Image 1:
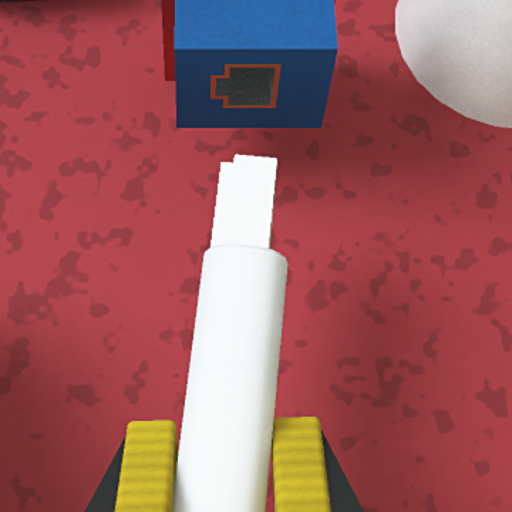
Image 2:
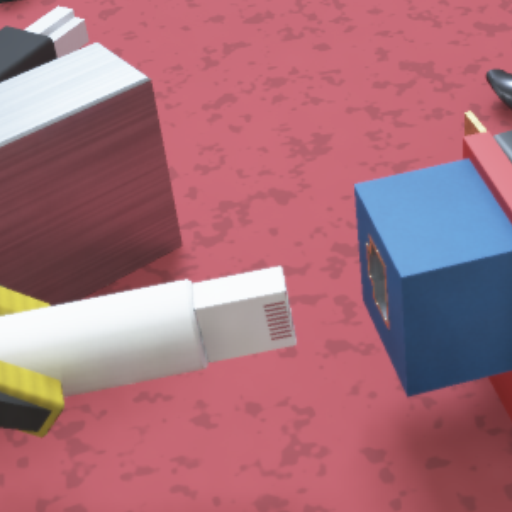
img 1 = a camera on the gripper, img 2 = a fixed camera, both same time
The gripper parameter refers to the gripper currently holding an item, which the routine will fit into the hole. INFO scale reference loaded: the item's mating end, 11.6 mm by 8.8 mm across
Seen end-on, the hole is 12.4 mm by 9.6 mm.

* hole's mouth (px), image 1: (250, 86)
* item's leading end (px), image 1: (256, 170)
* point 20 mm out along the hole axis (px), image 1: (254, 195)
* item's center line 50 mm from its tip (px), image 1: (220, 499)
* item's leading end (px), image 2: (289, 305)
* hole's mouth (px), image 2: (379, 282)
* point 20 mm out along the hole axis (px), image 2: (263, 310)
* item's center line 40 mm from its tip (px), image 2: (49, 353)
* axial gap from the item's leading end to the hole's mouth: 15.6 mm
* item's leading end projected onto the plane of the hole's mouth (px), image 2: (380, 284)
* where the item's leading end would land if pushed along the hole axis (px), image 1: (253, 86)
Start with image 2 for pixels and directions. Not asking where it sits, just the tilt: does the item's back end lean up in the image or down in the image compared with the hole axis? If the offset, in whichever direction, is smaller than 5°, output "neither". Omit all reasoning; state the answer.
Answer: neither
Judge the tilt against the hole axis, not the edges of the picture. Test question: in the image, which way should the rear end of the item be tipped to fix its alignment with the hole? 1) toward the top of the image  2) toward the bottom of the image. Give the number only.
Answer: 2
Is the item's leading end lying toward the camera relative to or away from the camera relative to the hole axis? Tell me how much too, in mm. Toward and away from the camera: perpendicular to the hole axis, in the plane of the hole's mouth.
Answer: toward, 0.3 mm
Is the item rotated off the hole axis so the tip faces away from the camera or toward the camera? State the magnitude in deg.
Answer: toward, 8°
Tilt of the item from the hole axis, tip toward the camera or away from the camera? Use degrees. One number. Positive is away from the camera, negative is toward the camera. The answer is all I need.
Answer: -8
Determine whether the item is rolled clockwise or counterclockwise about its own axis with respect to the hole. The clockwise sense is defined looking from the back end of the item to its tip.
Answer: counterclockwise
